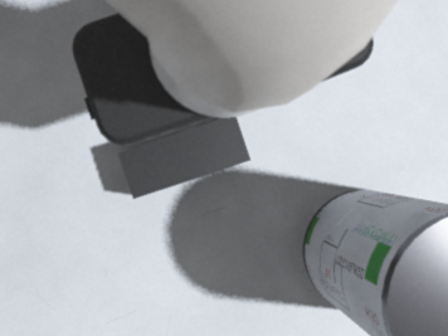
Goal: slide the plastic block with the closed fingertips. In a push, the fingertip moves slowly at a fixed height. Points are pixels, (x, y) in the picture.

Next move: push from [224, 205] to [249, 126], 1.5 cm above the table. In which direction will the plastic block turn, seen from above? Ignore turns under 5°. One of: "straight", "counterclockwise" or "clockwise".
counterclockwise
